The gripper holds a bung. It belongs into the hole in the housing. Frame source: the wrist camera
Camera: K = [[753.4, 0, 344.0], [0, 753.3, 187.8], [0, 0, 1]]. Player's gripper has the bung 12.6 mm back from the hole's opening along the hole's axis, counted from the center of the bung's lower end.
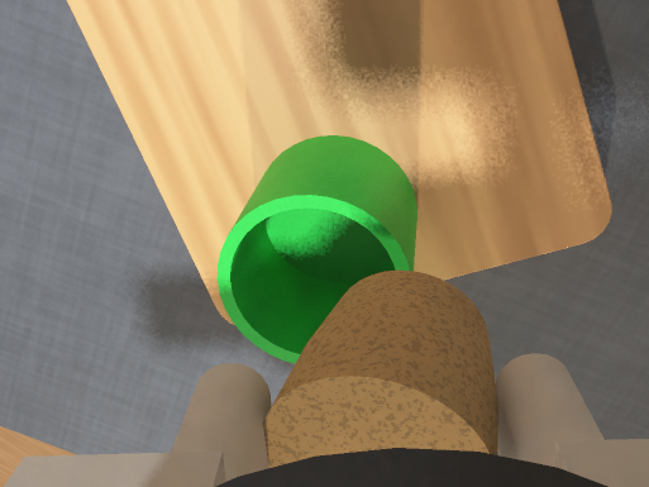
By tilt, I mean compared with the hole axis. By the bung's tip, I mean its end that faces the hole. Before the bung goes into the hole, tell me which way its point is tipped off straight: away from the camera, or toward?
Toward
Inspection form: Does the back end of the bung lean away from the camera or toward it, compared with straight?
The back end leans 6° away from the camera.
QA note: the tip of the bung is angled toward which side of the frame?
Right
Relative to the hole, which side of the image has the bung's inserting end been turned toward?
Right
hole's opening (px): (313, 285)
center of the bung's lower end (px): (409, 335)
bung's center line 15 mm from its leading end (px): (393, 398)
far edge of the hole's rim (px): (302, 354)
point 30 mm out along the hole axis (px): (281, 387)
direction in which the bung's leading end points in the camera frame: [0.24, -0.46, 0.86]
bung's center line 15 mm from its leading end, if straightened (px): (405, 392)
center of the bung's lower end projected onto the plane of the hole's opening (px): (412, 297)
